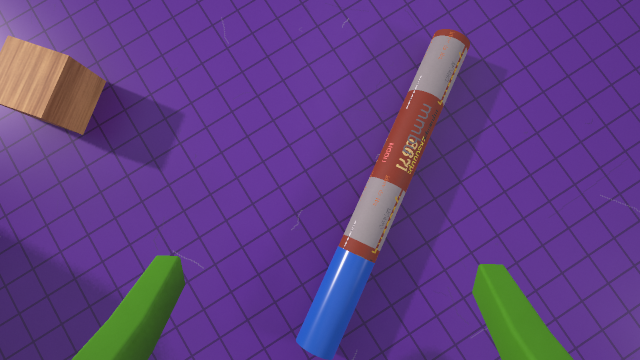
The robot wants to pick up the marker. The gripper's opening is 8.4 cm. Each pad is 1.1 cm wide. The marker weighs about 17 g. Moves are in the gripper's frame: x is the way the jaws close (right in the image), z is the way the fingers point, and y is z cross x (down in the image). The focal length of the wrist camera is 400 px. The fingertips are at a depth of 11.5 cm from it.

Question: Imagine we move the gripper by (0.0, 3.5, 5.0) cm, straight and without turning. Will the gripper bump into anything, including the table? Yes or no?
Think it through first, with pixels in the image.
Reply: Path of the gripper's tip: (327, 275) to (328, 261)
Height above the table: 5.4 cm to -0.6 cm
After 5.2 cm, a finger hits the table at (443, 276).
Answer: Yes

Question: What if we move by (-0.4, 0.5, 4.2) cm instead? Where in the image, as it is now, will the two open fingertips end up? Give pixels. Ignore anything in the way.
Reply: (211, 209) and (428, 214)

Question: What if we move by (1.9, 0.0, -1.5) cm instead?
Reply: (235, 312) and (568, 322)

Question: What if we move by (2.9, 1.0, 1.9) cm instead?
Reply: (288, 259) and (538, 266)
